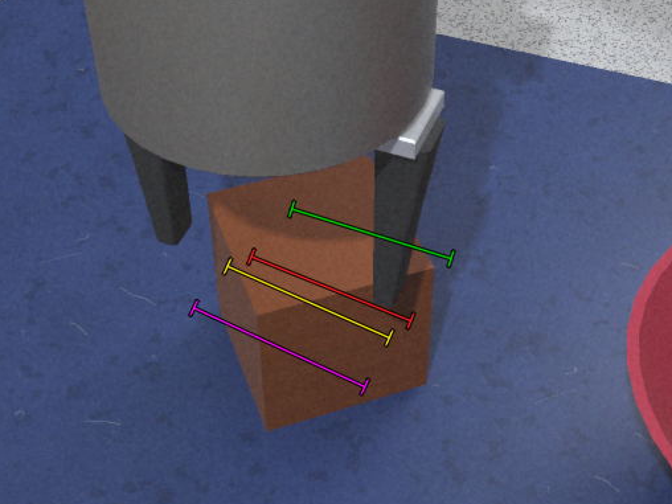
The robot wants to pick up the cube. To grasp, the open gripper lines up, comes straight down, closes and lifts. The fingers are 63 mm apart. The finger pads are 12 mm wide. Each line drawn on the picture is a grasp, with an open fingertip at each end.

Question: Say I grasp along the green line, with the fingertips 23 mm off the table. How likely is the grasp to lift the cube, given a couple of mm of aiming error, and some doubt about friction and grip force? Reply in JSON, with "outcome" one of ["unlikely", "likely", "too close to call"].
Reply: {"outcome": "unlikely"}
